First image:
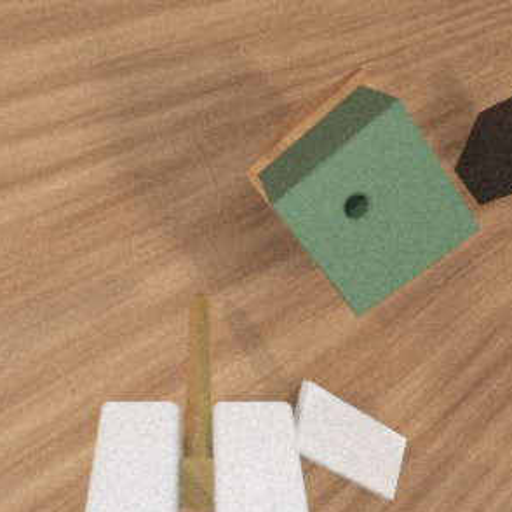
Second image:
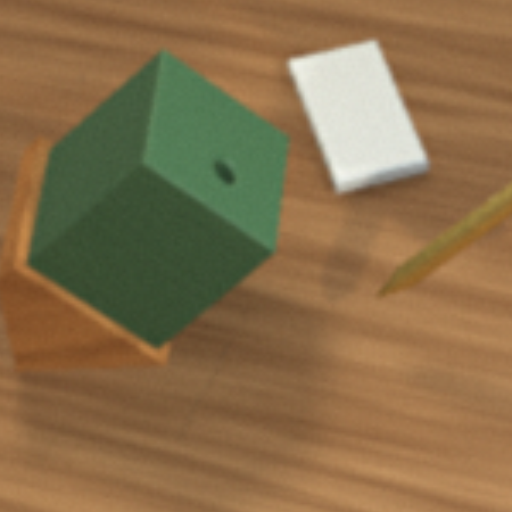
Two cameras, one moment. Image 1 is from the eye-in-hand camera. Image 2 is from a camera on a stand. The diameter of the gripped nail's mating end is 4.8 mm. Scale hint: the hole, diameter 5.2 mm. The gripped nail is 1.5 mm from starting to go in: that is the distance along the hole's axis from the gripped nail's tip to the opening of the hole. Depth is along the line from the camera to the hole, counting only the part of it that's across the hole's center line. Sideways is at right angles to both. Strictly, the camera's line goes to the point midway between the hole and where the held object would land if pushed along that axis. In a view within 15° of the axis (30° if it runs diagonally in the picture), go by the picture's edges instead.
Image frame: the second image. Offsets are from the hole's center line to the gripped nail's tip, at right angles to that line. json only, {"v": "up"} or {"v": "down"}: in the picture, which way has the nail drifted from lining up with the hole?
{"v": "down"}
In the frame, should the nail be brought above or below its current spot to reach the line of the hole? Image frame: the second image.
Above
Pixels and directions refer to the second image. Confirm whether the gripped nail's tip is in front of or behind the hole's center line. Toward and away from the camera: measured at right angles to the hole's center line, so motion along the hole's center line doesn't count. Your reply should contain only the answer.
behind
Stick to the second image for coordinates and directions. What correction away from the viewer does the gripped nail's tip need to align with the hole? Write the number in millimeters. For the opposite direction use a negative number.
-10.0
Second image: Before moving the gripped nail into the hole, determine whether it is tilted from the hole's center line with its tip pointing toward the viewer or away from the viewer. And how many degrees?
8° toward
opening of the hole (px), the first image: [356, 208]
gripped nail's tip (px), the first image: [200, 291]
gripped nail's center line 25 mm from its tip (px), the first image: [199, 354]
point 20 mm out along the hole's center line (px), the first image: [379, 233]
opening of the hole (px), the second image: [226, 170]
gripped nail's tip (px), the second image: [378, 296]
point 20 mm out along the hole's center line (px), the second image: [296, 111]
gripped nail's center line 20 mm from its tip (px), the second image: [456, 239]
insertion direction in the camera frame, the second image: [-0.70, 0.54, 0.47]
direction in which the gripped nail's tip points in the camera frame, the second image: [-0.76, 0.55, 0.34]
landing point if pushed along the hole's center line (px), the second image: [372, 301]
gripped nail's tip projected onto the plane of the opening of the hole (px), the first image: [200, 289]
